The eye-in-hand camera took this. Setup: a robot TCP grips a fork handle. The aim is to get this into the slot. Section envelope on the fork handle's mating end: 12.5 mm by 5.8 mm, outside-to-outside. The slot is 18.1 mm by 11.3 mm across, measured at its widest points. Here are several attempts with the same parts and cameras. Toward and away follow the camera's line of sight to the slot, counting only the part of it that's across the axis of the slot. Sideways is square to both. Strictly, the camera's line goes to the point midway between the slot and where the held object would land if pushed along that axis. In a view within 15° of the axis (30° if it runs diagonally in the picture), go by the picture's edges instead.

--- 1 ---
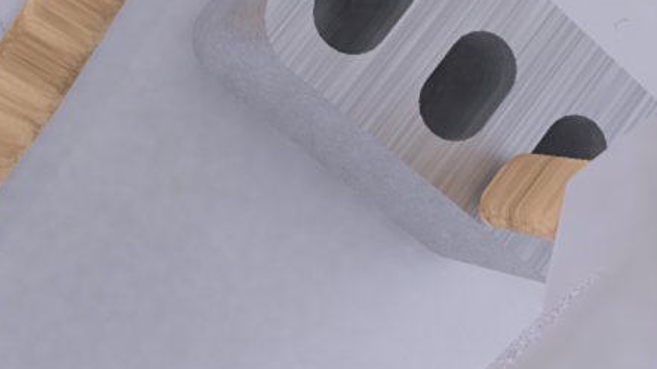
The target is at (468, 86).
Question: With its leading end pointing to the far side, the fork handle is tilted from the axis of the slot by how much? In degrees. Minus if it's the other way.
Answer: -2
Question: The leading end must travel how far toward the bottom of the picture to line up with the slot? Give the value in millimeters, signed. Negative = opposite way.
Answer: -15.2
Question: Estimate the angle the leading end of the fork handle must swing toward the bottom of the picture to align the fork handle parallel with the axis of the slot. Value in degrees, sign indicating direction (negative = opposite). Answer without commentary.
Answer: 2
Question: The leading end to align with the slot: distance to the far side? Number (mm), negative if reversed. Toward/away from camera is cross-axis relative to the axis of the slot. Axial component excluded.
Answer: -4.7
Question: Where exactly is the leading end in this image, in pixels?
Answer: (499, 188)

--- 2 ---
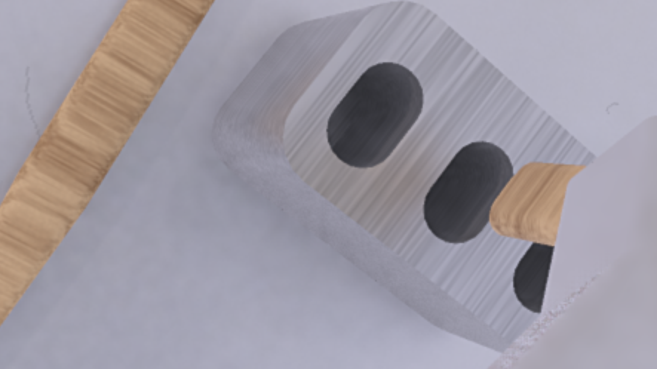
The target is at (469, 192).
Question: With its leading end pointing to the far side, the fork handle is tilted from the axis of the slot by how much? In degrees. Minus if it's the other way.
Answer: 0
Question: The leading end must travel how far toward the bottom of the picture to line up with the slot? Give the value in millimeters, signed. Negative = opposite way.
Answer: 0.0
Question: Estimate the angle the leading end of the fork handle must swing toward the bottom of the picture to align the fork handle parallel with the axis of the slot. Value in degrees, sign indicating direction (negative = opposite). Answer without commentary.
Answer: 0
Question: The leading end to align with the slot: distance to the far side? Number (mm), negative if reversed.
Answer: 0.0
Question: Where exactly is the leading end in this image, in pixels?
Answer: (510, 197)

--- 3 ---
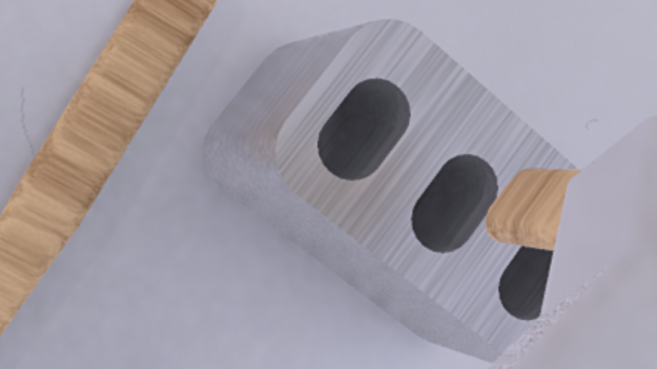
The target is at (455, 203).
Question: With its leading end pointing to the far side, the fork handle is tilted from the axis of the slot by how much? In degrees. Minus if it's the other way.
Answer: 0
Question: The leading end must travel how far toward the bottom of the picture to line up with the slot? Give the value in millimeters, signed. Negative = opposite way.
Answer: 0.5
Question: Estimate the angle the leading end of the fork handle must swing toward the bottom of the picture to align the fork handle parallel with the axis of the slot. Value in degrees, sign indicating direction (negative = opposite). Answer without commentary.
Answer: 0
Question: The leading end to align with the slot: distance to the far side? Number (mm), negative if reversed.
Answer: 2.0
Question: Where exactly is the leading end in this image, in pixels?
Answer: (505, 204)

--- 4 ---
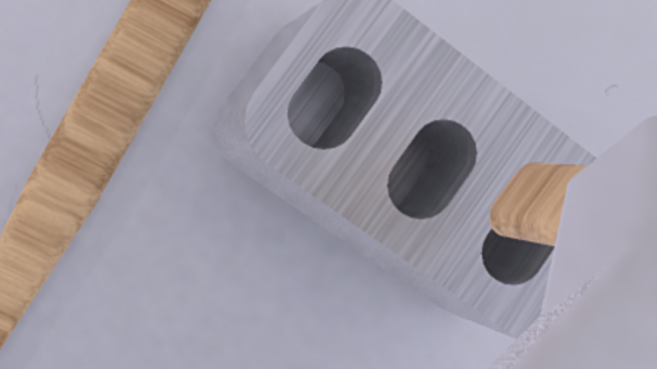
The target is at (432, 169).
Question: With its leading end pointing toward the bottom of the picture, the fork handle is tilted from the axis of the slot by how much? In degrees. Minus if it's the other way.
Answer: -2
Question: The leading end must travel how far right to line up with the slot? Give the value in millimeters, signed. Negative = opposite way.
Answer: -5.4
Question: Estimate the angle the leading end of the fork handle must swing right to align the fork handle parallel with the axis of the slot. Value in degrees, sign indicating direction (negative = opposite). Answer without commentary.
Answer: 6
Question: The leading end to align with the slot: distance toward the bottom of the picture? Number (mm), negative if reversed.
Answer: -4.3
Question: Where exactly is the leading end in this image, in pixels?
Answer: (510, 197)

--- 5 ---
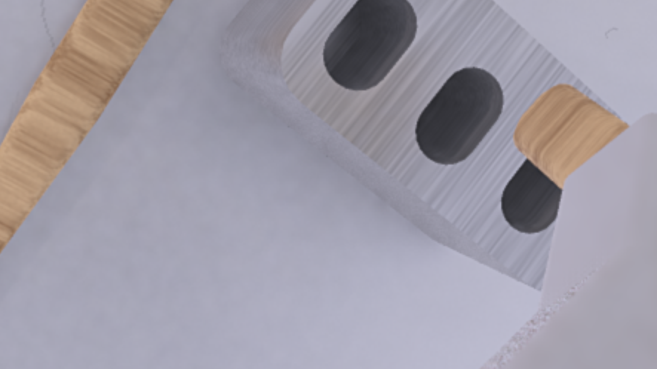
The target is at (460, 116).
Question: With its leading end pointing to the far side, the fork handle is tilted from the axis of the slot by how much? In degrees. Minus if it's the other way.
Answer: 2
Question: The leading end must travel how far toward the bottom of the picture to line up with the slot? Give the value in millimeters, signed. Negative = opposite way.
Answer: 2.9
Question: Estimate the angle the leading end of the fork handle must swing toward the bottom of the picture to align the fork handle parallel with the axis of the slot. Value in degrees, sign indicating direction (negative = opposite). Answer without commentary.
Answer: 11
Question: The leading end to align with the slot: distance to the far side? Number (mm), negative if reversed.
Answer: -1.7
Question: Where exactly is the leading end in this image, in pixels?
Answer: (538, 112)

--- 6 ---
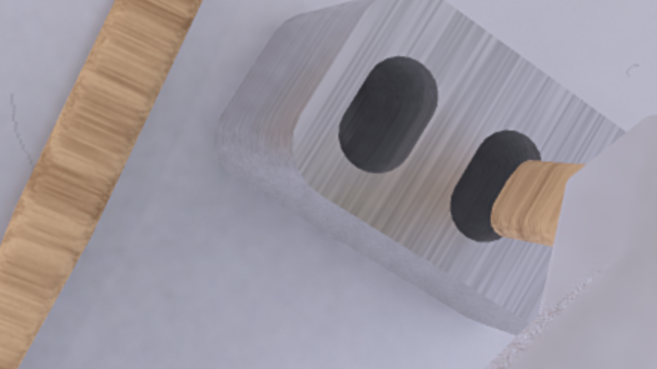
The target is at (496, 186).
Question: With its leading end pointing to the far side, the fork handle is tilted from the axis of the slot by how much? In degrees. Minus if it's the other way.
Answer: 0
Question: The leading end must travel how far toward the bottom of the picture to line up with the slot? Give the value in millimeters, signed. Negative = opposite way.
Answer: -1.5
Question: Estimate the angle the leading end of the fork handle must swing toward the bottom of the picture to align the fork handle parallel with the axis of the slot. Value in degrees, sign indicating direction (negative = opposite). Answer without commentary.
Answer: 0
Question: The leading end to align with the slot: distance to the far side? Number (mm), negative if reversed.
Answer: -2.0
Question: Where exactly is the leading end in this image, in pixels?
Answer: (510, 197)

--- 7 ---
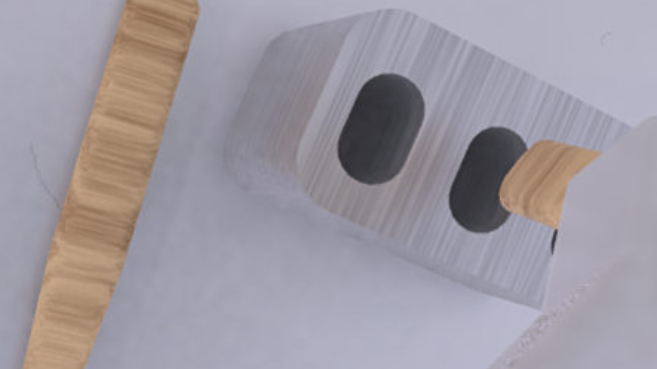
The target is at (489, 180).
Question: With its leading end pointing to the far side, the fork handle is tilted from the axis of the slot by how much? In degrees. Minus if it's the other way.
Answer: 2
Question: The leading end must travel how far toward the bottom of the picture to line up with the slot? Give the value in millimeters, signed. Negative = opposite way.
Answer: 1.6
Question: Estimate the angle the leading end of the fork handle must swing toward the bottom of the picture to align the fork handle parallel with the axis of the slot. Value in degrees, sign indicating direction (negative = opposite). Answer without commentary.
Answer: 4
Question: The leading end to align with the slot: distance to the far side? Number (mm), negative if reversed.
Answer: 1.6
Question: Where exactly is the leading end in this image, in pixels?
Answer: (521, 173)

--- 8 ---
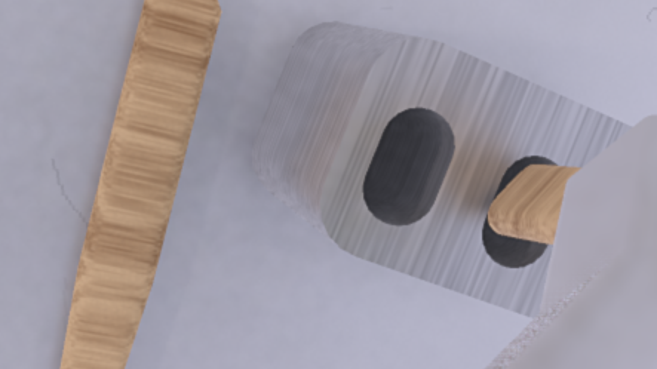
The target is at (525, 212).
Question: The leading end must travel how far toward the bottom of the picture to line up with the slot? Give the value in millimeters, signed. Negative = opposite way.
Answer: 1.0
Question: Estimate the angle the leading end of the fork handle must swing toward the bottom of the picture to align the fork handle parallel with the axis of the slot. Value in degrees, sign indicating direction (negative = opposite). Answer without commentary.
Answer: -6
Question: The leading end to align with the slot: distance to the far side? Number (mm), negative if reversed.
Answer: 4.0
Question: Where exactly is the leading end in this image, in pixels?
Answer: (510, 198)
